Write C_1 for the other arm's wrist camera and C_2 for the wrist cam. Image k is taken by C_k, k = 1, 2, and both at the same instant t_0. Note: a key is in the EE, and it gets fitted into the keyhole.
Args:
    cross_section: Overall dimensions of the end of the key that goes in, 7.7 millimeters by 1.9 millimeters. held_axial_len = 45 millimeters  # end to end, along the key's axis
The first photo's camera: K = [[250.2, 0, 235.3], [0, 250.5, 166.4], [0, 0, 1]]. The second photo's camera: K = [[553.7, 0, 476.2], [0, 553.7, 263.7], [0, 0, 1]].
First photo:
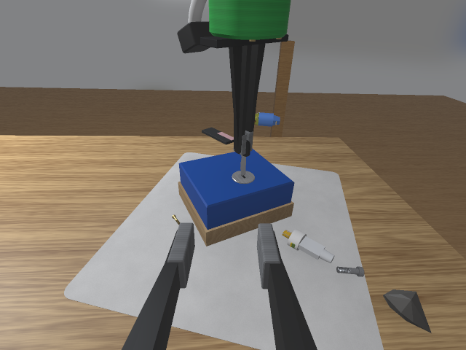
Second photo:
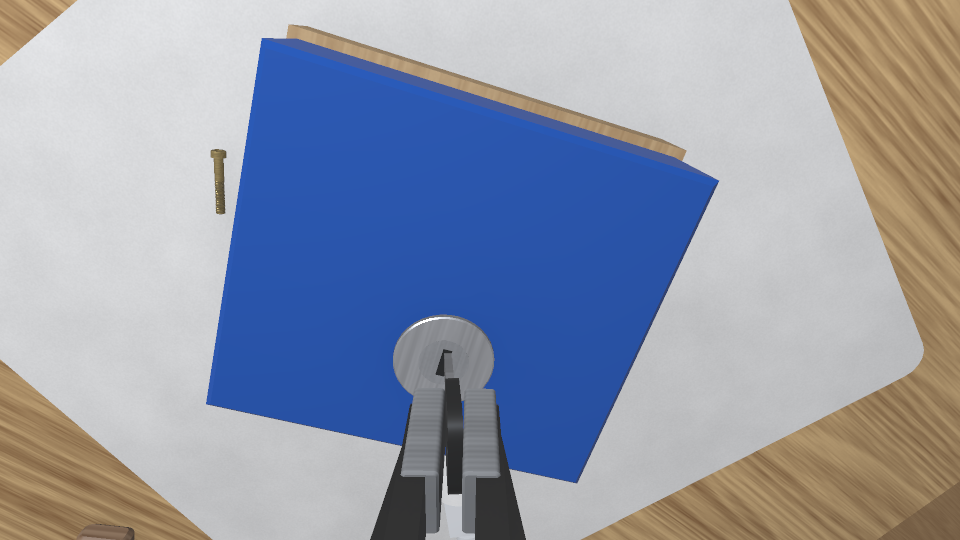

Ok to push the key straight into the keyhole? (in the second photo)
No. Swing the key's rear end 2.3° left and 5.2° farther from the camera, pivoting on its leading end. Turn it 16.0° clockwise, as seen from its rear end. Move the key 1.0 mm left and 2.1 mm farther from the camera. Then push it straight in.

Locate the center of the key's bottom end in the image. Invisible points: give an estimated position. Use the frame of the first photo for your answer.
[242, 175]

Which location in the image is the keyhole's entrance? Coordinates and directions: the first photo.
[243, 176]

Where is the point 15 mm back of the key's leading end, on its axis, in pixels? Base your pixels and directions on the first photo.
[243, 163]

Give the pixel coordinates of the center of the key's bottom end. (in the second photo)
[447, 356]

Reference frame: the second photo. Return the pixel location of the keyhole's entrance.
[443, 362]

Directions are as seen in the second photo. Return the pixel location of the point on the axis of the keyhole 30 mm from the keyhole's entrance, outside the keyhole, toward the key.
[441, 436]

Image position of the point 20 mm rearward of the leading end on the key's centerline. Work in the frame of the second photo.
[450, 395]

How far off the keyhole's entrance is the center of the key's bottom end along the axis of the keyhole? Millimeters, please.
0.3 mm

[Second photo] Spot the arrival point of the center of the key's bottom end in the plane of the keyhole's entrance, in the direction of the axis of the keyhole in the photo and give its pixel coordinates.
[447, 356]

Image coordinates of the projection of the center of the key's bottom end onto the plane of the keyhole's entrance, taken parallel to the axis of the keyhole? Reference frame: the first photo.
[242, 175]
